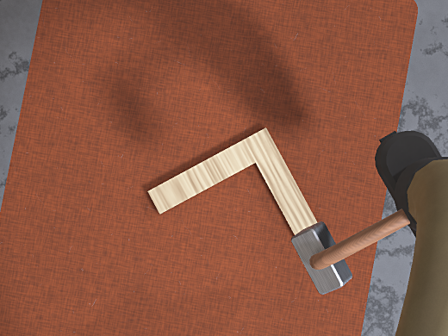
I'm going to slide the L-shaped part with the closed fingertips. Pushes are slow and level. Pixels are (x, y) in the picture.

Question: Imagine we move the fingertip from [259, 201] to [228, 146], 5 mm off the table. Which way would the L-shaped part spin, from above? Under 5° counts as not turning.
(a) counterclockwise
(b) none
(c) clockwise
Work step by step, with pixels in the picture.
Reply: In the picture, it goes mostly up.
The center of mass is at [249, 186].
The push's line passes through the center of mass.
Pushing up, through the center of mass, slides it with almost no turn.
Answer: b
